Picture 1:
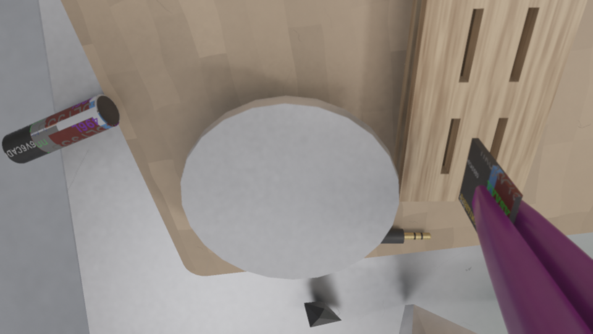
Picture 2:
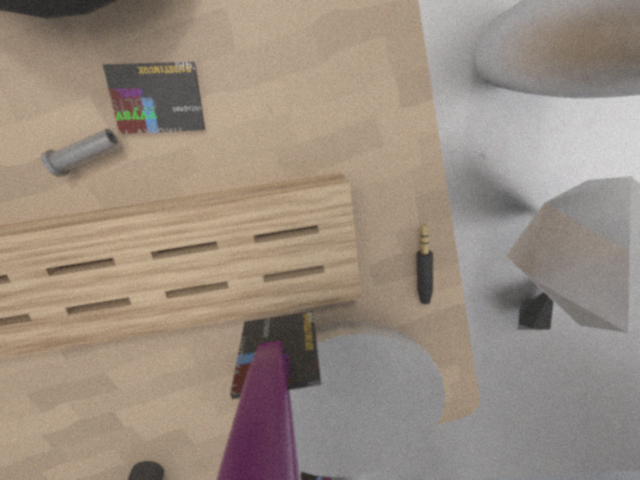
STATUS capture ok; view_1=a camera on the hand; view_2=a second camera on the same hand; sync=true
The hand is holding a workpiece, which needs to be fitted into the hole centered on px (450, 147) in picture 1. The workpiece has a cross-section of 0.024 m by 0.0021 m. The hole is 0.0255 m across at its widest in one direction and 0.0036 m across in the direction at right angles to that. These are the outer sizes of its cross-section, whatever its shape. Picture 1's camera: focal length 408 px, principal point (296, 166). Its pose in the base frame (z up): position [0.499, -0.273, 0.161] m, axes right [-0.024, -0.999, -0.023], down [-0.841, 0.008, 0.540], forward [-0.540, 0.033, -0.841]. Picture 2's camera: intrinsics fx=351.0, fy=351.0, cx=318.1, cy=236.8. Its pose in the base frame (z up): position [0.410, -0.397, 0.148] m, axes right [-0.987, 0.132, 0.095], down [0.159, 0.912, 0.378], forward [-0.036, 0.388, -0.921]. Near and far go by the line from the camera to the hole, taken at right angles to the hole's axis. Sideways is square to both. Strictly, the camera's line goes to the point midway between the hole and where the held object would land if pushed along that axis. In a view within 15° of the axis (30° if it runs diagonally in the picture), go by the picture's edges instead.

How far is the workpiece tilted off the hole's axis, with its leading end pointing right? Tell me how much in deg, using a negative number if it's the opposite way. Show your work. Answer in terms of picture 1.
Leading end at (467, 169)
10 mm back along its center line: (478, 186)
If it were straight, that would be at (478, 186)
The difference has a component of 0.5 px right
At about 3.37 px/mm, that's 0.5 / 3.37 = 0.1 mm
Its back end leans asin(0.1 / 10) = 1° that way, so its leading end points left
Final answer: -1
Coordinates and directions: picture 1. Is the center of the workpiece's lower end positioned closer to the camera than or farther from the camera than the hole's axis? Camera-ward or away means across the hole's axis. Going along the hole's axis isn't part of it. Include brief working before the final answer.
Picture 1: leading end at (467, 169), hole at (450, 147)
Picture 2: leading end at (279, 318), hole at (293, 274)
Let g be the gap along the axis, d the offset away from picture 1's camera, and s the offset to the right in picture 1
s ≈ 1.4 mm
In picture 1 it looks 9.2 mm out along the axis: 0.57 g + 0.82 d - 0.01 s = 9.2
In picture 2 it looks 14.9 mm out along the axis: 0.47 g - 0.57 d - 0.67 s = 14.9
Solving: g = 25.7 mm, d = -6.6 mm
Final answer: Closer
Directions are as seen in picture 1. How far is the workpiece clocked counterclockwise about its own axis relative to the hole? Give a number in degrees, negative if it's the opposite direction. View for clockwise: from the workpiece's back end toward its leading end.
0
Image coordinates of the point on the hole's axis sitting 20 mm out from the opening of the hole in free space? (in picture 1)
(466, 175)
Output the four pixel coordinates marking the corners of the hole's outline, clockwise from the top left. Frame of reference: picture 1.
(451, 118), (460, 118), (448, 174), (440, 174)
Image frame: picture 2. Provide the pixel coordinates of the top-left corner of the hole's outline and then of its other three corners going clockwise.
(262, 275), (323, 265), (324, 272), (263, 282)
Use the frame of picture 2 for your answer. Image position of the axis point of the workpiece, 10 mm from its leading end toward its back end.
(278, 336)
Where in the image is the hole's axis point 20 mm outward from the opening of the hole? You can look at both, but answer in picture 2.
(295, 300)
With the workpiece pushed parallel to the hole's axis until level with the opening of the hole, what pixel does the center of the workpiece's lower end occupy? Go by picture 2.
(279, 281)
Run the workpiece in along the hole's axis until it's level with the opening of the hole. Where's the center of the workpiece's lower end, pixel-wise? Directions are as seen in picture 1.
(446, 133)
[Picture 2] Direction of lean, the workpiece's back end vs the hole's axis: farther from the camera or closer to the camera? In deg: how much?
0°
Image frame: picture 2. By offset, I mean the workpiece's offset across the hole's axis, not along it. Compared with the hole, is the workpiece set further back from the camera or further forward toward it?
Further back
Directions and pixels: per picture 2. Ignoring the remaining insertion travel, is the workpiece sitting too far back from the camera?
Yes.
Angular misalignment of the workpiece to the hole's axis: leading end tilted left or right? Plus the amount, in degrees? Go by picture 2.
Right, 1°
